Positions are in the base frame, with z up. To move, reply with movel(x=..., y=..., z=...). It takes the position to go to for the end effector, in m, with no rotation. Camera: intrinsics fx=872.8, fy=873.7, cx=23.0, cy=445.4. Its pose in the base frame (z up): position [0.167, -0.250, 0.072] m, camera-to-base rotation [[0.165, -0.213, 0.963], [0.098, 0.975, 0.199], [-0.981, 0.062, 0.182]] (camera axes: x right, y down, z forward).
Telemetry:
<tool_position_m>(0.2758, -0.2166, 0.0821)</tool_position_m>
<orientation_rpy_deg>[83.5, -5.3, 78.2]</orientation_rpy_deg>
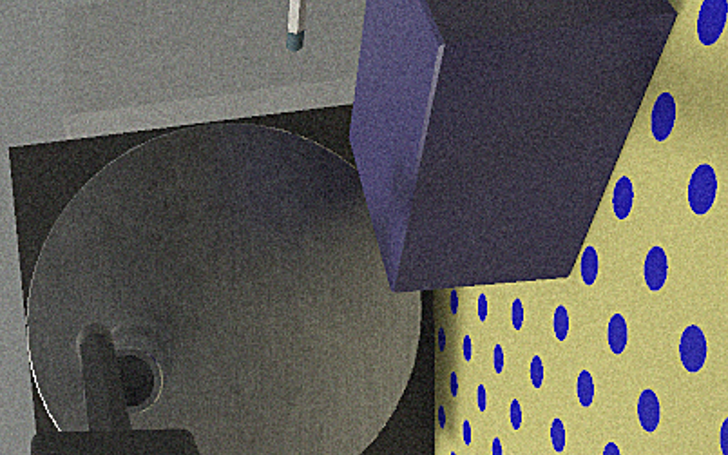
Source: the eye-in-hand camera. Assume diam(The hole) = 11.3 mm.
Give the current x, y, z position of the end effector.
(0.2758, -0.2166, 0.0821)
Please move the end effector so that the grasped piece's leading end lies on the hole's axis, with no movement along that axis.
movel(x=0.2758, y=-0.2069, z=0.0758)
